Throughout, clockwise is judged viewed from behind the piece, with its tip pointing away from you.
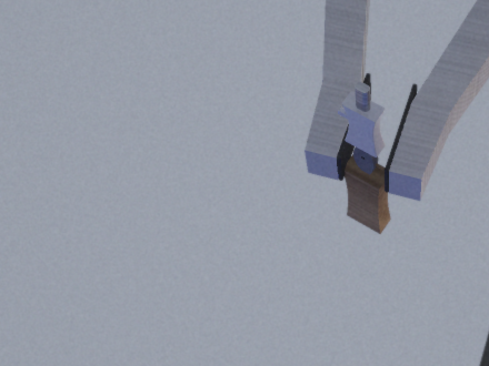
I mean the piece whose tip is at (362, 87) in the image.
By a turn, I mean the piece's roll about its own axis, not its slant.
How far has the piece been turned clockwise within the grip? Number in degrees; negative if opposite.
-16.0
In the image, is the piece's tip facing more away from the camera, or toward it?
toward
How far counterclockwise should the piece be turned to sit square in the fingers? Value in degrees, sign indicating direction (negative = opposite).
-16.0
